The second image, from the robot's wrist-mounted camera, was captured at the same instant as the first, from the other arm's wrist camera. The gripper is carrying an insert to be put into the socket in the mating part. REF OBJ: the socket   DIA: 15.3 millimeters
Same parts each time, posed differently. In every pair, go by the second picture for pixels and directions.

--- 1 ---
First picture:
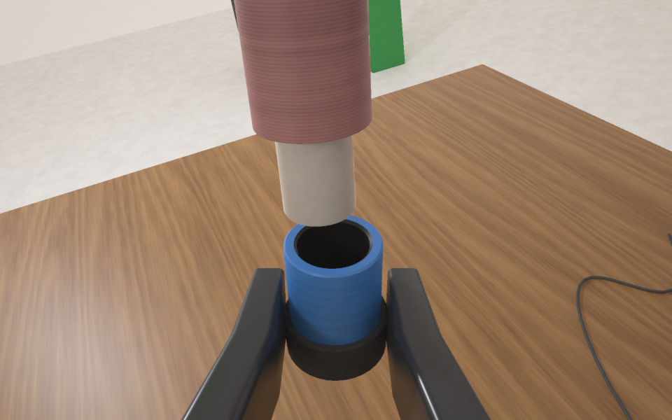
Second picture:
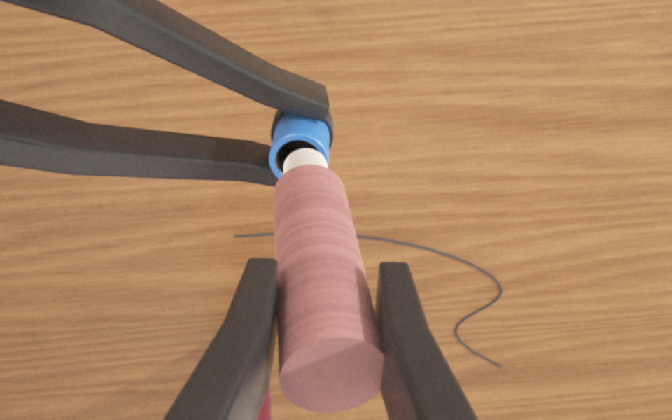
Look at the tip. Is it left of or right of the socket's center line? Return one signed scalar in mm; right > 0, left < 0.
3

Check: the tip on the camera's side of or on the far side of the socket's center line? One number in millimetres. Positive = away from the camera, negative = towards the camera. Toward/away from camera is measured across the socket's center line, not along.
-2

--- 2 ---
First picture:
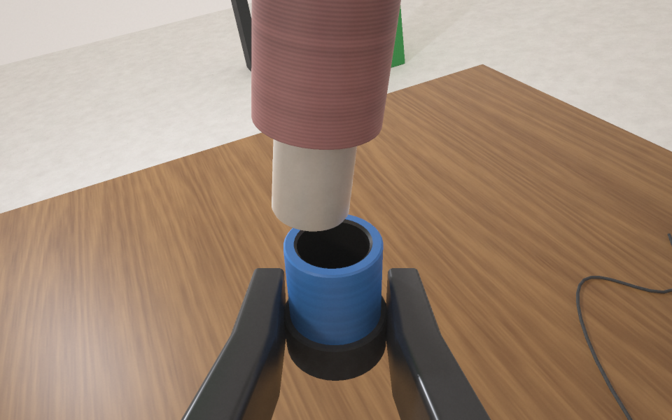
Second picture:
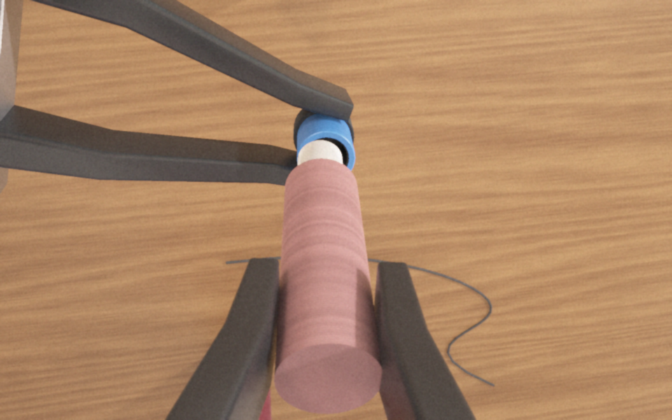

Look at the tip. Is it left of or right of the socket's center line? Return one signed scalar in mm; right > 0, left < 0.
-2

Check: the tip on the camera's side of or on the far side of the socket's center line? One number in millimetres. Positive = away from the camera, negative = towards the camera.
-5

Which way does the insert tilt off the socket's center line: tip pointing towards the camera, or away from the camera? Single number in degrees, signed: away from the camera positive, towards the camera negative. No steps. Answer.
-6

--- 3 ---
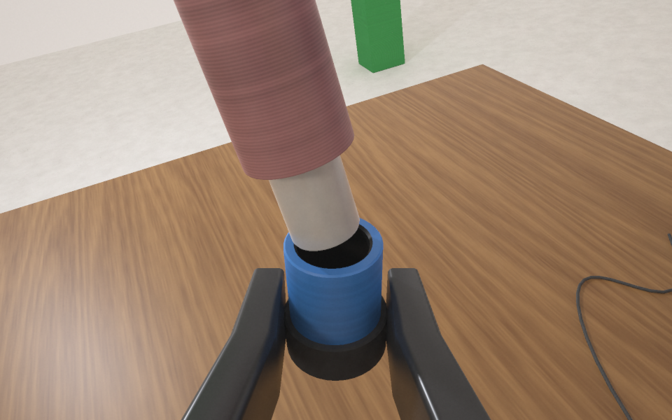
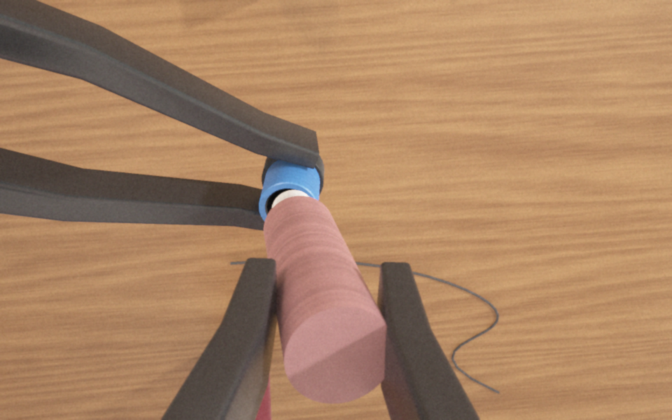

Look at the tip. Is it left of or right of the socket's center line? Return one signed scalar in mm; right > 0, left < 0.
2

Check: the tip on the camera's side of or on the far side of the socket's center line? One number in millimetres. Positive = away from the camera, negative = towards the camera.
-1

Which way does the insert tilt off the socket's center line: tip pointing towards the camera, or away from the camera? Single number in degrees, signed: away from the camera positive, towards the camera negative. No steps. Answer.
14
